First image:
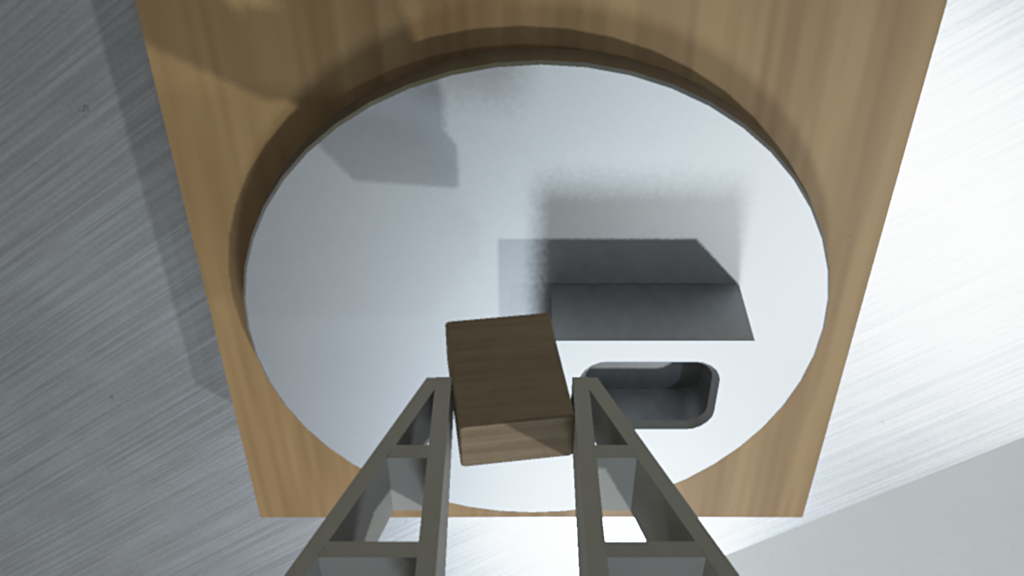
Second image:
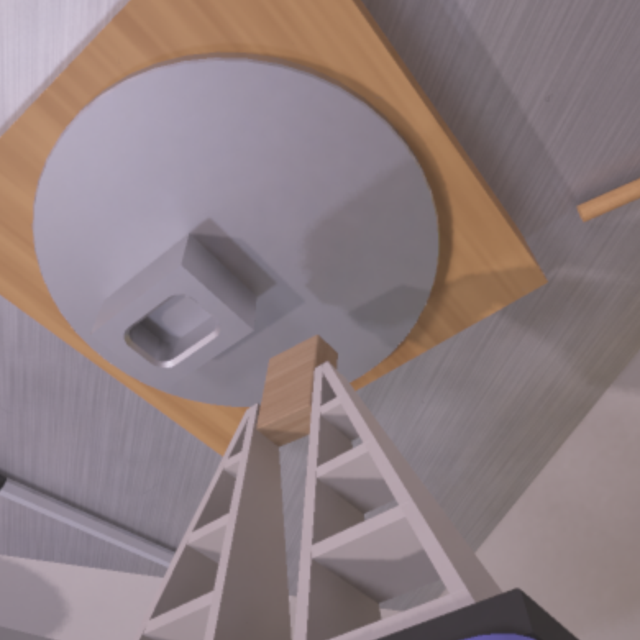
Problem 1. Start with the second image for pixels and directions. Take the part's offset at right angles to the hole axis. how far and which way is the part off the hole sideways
34.0 mm right
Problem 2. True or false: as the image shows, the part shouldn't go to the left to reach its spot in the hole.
False
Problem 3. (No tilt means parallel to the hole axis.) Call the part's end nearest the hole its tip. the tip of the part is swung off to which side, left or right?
right
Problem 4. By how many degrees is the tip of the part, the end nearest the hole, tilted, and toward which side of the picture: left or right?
5° to the right
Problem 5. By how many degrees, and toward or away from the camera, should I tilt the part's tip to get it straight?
6 degrees, away from the camera.
